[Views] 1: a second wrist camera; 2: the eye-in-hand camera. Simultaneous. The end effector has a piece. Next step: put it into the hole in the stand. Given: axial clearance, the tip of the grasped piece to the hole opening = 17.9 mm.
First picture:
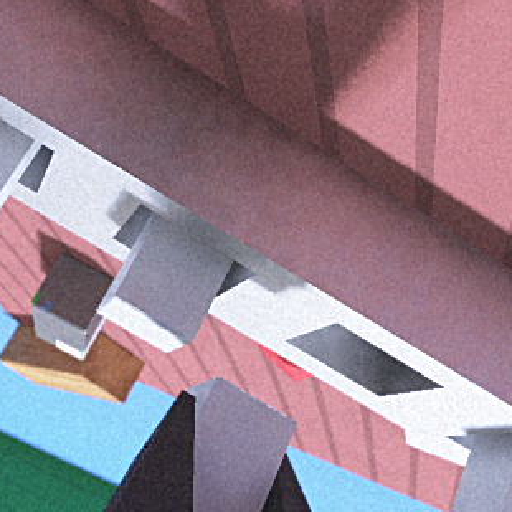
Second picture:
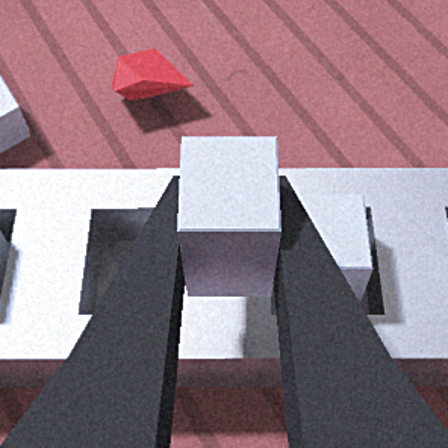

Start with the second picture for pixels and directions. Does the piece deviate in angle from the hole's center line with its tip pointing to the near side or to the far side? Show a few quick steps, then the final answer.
Tip at (229, 254)
30 mm back along its center line: (229, 184)
If it were straight, that would be at (226, 174)
The difference has a component of 9.6 px to the near side
At about 6.54 px/mm, that's 9.6 / 6.54 = 1.5 mm
Its rear end leans asin(1.5 / 30) = 3° that way, so its tip points to the far side
=> far side
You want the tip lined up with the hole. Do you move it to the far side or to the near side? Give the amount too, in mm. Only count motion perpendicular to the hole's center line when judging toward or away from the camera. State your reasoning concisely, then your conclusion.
The second picture: tip at (229, 254), hole at (138, 258)
The first picture: tip at (240, 403), hole at (359, 362)
Let g be the gap along the axis, d the offset away from the second picture's camera, and s the offset to the right in the second picture
s ≈ 16.6 mm
In the second picture it looks -4.3 mm out along the axis: 0.37 g + 0.92 d - 0.13 s = -4.3
In the first picture it looks 13.0 mm out along the axis: 0.95 g + 0.31 d - 0.07 s = 13.0
Solving: g = 18.0 mm, d = -9.6 mm
=> 9.6 mm to the far side
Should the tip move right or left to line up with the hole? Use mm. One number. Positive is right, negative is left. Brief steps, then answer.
Tip at (229, 254), hole at (138, 258)
Gap along the axis ≈ 17.9 mm
Pushed straight in, it lands at (230, 290)
Its miss has a component of 85.9 px right
Scale that way ≈ 5.19 px/mm
Offset = 85.9 / 5.19 = 16.6 mm
=> -16.6
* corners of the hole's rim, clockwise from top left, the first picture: (283, 340), (337, 322), (445, 387), (379, 397)
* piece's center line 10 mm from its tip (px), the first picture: (213, 463)
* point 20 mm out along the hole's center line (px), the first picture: (316, 471)
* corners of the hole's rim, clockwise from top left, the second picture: (91, 207), (194, 207), (190, 315), (77, 315)
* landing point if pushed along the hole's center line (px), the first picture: (286, 303)
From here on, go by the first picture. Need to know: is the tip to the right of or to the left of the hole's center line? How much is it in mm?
14.9 mm left
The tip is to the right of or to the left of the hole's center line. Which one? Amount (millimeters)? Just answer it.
14.9 mm left
